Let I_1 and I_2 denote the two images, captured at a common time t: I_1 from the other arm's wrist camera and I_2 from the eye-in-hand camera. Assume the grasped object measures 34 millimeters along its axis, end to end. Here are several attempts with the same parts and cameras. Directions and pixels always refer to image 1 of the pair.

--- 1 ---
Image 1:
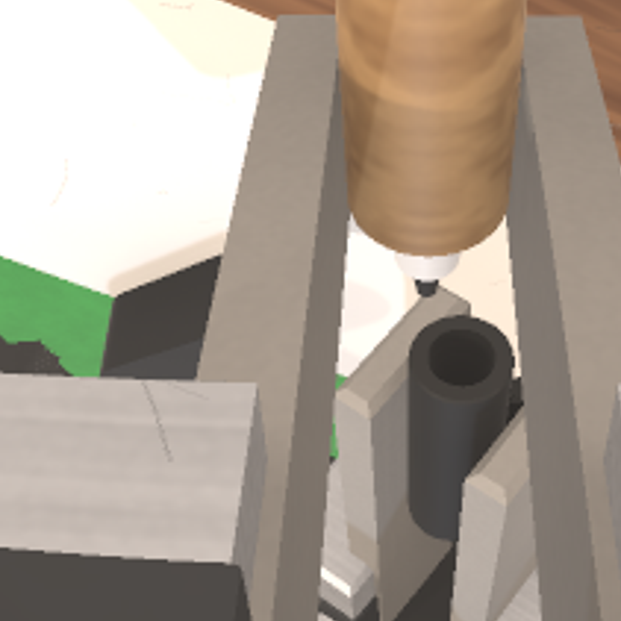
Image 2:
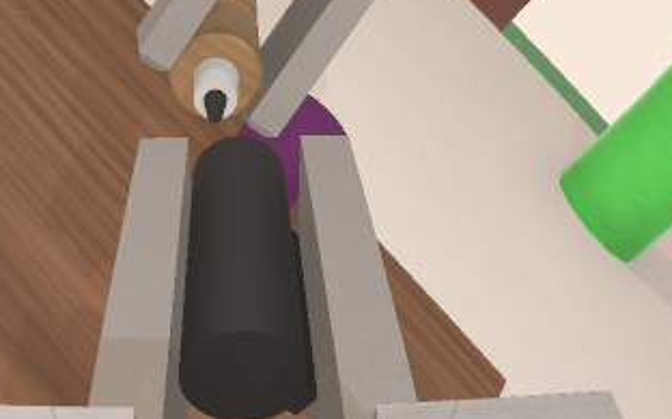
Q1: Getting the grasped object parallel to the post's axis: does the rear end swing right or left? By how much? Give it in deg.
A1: 0°
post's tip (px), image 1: (426, 288)

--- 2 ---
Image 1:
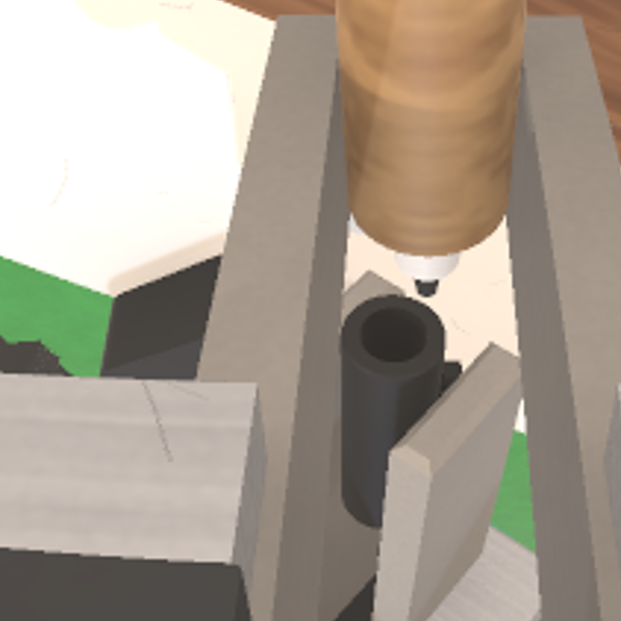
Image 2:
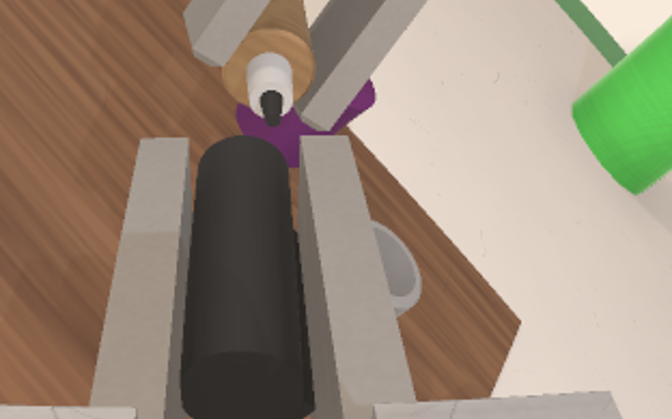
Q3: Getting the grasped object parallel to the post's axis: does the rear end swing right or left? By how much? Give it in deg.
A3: right, 3°
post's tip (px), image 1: (426, 288)
